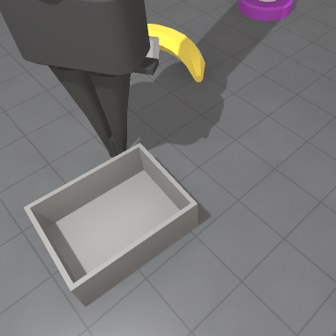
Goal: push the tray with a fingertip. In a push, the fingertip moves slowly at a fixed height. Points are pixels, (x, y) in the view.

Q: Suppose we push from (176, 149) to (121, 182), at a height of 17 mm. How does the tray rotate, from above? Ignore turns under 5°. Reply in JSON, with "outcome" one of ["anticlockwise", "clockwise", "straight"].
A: {"outcome": "anticlockwise"}
